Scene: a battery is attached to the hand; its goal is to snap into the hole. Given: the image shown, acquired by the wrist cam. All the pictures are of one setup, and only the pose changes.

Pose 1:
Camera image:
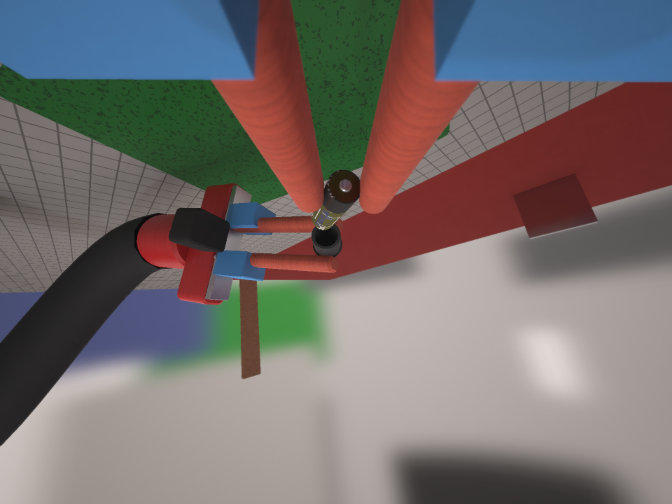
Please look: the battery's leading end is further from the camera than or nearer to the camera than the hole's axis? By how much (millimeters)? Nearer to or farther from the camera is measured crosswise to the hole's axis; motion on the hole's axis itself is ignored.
0.7 mm further
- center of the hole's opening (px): [326, 235]
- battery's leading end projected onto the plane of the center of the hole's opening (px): [326, 234]

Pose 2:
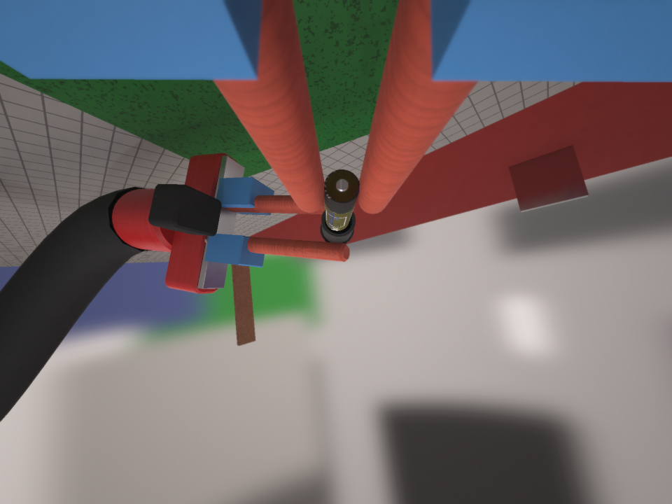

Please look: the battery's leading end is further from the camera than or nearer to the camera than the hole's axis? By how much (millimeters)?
0.1 mm nearer

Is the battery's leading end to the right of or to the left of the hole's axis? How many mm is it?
0.7 mm left
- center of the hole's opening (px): [338, 220]
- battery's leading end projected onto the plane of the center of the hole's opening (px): [337, 220]
